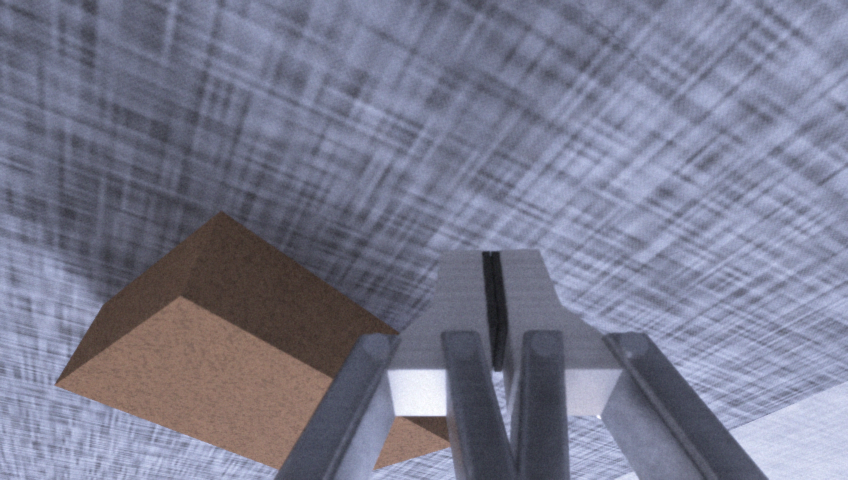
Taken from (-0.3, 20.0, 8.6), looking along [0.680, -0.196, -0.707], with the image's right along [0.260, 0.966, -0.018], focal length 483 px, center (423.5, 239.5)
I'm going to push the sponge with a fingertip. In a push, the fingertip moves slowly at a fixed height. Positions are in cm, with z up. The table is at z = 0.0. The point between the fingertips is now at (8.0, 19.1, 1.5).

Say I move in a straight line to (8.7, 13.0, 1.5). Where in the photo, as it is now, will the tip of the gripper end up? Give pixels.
(257, 328)

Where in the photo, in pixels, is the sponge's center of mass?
(281, 376)

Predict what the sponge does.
It slides, and turns counterclockwise by about 25° (seen from above).
